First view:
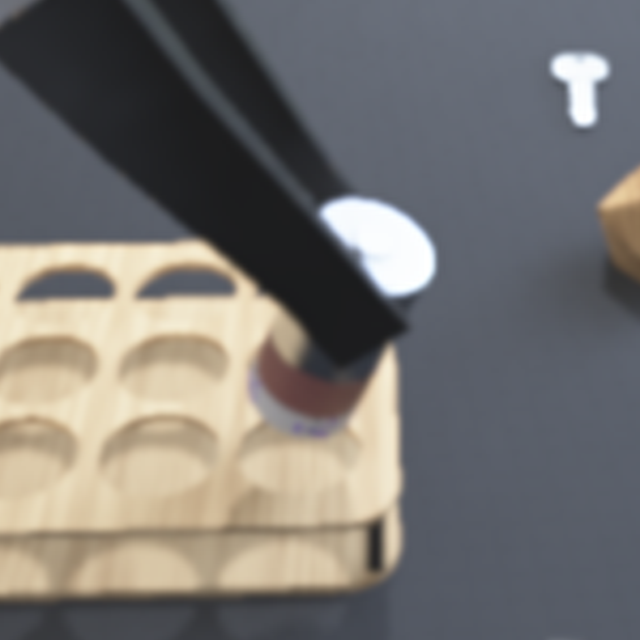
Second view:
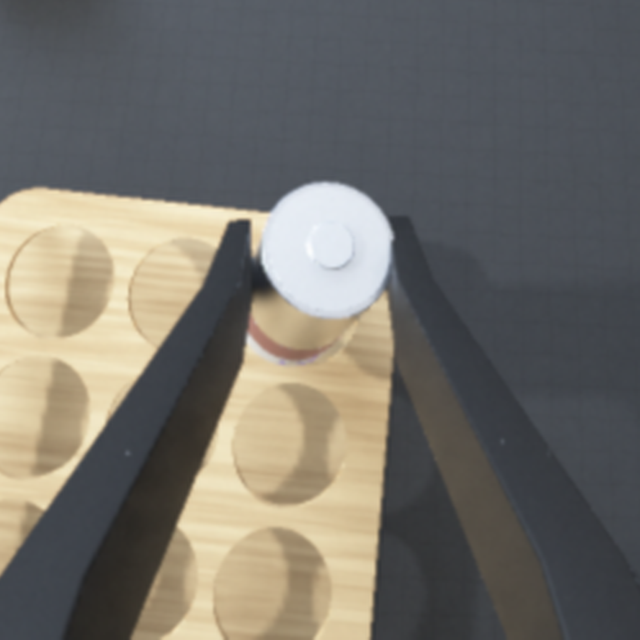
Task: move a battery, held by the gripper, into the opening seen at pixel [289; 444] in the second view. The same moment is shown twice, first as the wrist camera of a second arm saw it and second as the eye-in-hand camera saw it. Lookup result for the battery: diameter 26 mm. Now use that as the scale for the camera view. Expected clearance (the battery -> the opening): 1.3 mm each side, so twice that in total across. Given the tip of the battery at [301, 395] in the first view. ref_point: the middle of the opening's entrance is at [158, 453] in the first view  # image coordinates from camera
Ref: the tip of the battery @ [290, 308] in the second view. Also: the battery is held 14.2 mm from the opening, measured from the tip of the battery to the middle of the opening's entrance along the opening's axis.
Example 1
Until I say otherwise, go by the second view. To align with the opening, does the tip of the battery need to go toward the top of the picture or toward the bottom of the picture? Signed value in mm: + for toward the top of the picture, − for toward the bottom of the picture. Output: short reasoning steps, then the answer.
Tip at [290, 308], opening at [289, 444]
Gap along the axis ≈ 14.2 mm
Pushed straight in, it lands at [293, 302]
Its miss has a component of 142.1 px toward the top of the picture
Scale that way ≈ 4.22 px/mm
Offset = 142.1 / 4.22 = 33.7 mm
Answer: -33.7

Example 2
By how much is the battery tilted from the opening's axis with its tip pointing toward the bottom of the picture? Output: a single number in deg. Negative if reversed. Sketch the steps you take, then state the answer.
Tip at [290, 308]
50 mm back along its center line: [330, 246]
If it were straight, that would be at [277, 341]
The difference has a component of 92.5 px toward the top of the picture
At about 5.75 px/mm, that's 92.5 / 5.75 = 16.1 mm
Its rear end leans asin(16.1 / 50) = 19° that way, so its tip points toward the bottom of the picture
Answer: 19

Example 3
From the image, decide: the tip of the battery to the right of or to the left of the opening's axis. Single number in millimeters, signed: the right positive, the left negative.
0.3

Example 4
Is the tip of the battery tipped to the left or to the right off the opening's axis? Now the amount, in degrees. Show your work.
Tip at [290, 308]
50 mm back along its center line: [330, 246]
If it were straight, that would be at [277, 341]
The difference has a component of 51.3 px to the right
At about 5.42 px/mm, that's 51.3 / 5.42 = 9.5 mm
Its rear end leans asin(9.5 / 50) = 11° that way, so its tip points to the left
Answer: Left, 11°

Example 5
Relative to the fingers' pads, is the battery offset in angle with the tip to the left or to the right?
Left
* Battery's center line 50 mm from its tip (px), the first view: [373, 244]
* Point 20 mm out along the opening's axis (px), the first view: [149, 387]
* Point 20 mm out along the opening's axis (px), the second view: [285, 470]
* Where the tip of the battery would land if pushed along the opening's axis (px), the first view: [303, 441]
